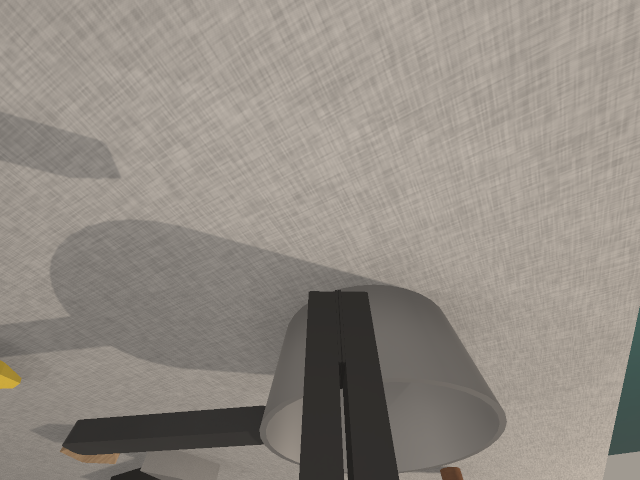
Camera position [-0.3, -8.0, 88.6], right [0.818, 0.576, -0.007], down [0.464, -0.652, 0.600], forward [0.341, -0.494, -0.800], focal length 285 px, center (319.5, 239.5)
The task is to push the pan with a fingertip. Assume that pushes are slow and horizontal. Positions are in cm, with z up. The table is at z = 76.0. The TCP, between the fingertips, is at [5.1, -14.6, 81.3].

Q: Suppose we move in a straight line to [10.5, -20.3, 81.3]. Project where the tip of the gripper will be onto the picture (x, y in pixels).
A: [352, 398]

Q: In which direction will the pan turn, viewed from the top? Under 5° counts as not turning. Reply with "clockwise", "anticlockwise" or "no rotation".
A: no rotation
